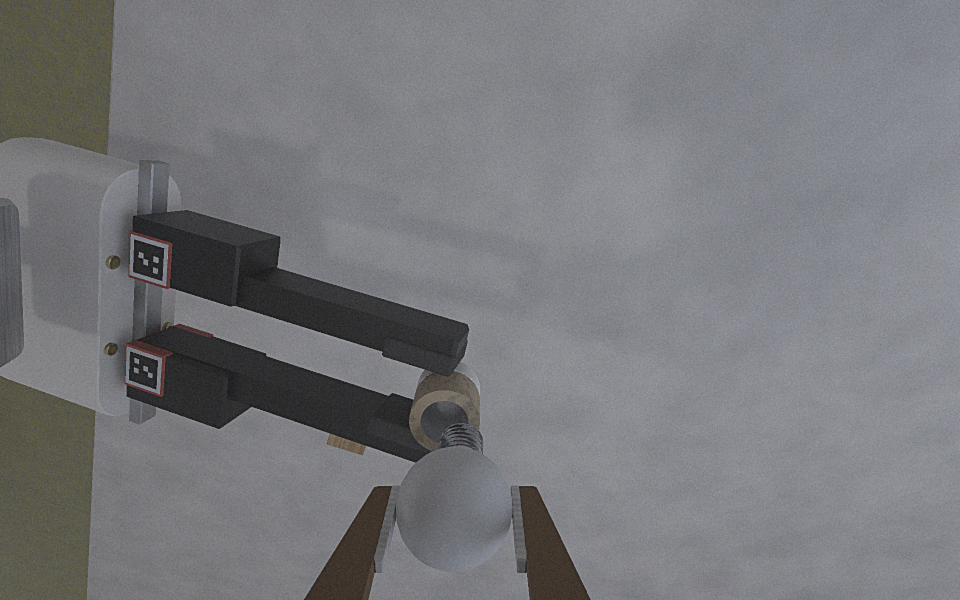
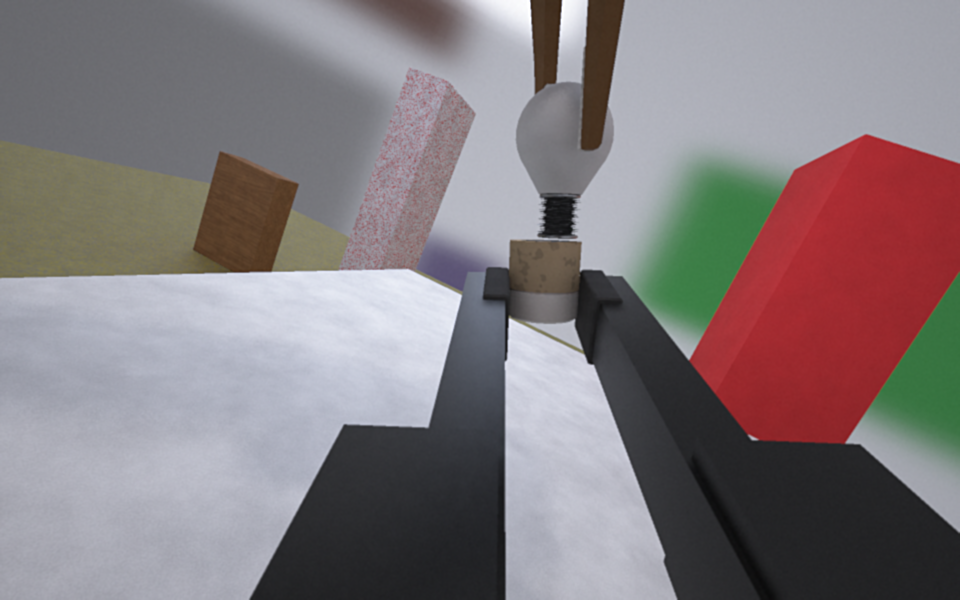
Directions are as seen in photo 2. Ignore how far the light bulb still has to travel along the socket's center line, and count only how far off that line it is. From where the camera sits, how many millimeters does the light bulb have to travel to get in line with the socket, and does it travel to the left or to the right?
3.7 mm, to the left

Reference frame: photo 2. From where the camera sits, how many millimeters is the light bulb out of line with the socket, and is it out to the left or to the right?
3.7 mm, to the right

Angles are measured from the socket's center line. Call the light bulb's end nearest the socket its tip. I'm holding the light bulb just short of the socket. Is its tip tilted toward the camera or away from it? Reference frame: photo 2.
Away from the camera.

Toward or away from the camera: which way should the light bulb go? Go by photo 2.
Toward the camera

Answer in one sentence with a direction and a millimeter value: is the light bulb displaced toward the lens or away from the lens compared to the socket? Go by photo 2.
It is displaced 7.2 mm away from the lens.
